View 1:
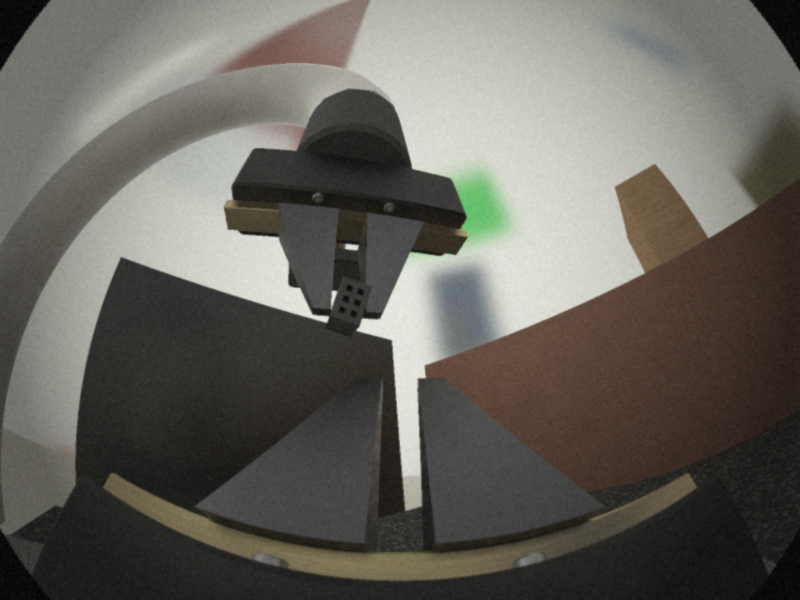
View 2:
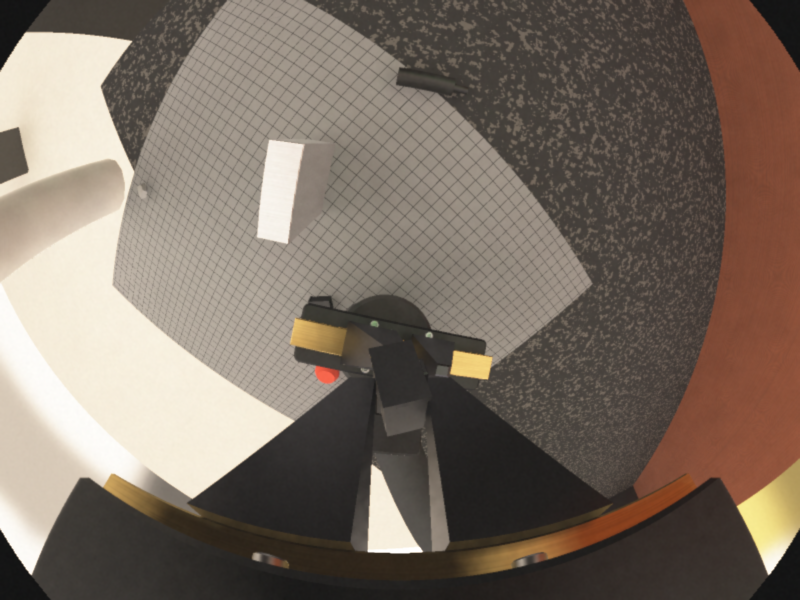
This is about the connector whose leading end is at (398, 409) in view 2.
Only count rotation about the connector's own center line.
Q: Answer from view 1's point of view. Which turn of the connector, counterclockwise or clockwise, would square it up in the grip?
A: counterclockwise
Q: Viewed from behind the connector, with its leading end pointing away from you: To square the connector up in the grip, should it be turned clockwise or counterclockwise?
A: clockwise
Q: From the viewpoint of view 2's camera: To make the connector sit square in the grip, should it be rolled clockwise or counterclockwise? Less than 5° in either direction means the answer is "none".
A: clockwise
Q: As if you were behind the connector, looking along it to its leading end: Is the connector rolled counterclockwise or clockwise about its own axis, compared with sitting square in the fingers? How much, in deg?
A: counterclockwise, 15°
